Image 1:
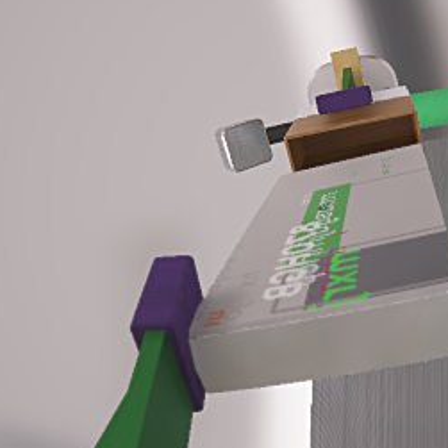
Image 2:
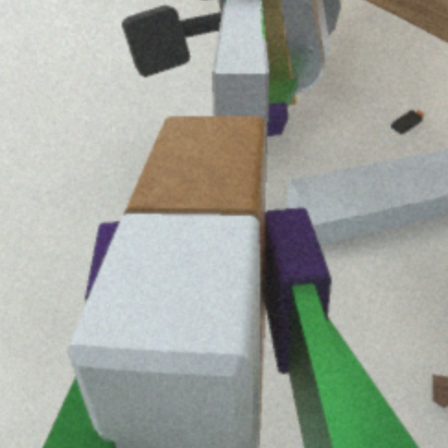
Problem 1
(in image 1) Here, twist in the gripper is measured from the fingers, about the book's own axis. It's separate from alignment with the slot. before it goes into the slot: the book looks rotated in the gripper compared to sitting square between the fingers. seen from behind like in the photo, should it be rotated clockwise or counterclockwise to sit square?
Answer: clockwise
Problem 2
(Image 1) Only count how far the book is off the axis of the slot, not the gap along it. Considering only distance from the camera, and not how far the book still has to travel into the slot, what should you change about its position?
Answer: Move it closer to the camera
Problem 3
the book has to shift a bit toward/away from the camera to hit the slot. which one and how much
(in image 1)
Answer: toward, 2.1 mm
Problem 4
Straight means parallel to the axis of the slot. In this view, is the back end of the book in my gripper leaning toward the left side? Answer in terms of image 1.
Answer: Yes
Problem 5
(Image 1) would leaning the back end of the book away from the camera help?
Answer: yes
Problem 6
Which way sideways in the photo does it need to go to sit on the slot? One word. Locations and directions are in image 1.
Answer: left
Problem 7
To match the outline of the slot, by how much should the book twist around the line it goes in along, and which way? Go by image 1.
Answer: Clockwise, 1.9°.
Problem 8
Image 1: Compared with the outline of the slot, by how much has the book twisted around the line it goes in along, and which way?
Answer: Anticlockwise, 1.9°.
